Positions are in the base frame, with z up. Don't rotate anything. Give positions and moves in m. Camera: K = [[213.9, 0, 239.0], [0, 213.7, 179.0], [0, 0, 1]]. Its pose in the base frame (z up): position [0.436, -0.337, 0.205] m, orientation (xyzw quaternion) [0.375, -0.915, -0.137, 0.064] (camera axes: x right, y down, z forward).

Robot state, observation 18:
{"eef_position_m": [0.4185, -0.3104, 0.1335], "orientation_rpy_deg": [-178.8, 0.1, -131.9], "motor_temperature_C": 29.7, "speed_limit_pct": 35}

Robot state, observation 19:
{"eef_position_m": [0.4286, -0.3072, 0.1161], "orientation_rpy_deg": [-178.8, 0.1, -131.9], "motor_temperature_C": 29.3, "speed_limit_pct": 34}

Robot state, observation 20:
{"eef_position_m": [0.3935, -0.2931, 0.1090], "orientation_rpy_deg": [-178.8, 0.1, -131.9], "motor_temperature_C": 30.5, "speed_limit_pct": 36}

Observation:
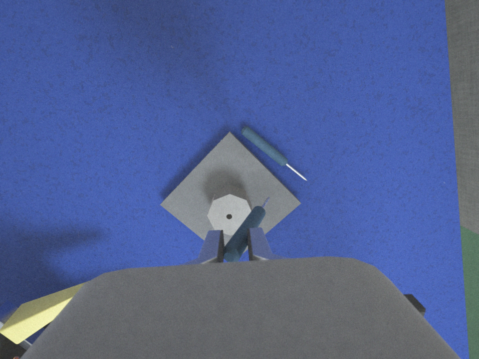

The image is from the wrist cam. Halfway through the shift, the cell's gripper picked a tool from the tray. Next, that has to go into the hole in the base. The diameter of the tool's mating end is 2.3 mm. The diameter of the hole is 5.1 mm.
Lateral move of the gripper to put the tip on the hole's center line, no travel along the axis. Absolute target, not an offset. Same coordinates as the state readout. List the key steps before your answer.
Now at [0.3935, -0.2931, 0.1090]
Move by [0.0069, 0.0392, 0.0000]
x: 0.3935 + 0.0069 = 0.4004
y: -0.2931 + 0.0392 = -0.2539
z: 0.1090 + 0.0000 = 0.1090
Final answer: [0.4004, -0.2539, 0.1090]
